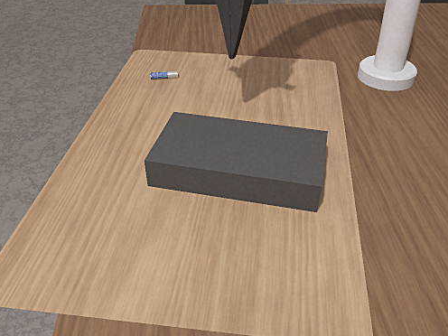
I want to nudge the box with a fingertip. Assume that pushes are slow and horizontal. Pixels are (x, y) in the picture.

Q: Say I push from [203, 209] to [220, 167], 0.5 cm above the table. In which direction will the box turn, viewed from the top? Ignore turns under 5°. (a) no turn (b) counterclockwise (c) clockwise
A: c
